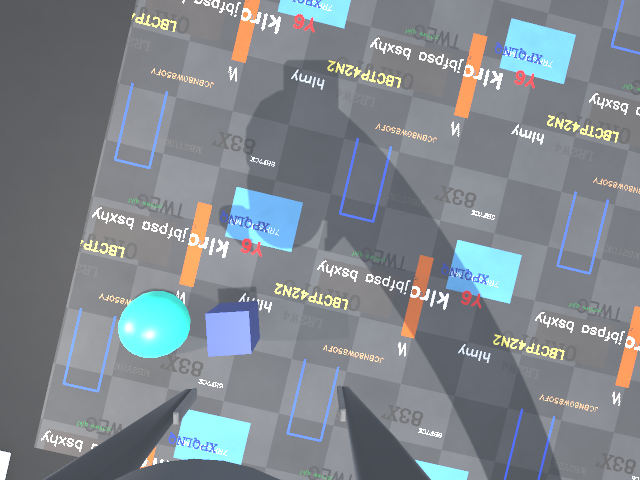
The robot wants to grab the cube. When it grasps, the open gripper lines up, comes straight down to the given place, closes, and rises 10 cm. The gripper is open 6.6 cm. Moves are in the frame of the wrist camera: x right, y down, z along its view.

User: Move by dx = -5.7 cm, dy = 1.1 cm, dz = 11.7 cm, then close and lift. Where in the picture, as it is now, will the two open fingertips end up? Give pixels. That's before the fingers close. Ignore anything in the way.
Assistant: (191, 332) and (265, 331)

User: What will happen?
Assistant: It's held firmly, and lifts cleanly.
